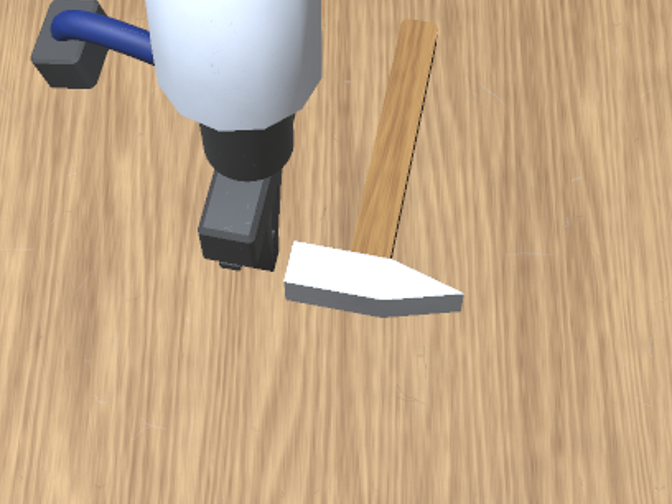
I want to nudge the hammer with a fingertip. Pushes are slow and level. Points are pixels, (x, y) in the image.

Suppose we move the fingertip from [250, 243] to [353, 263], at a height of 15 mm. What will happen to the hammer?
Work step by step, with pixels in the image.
In the image, it goes mostly right.
The center of mass is at [362, 268].
The push's line passes through the center of mass.
Pushing right, through the center of mass, slides it with almost no turn.
Answer: It slides along with almost no turn.
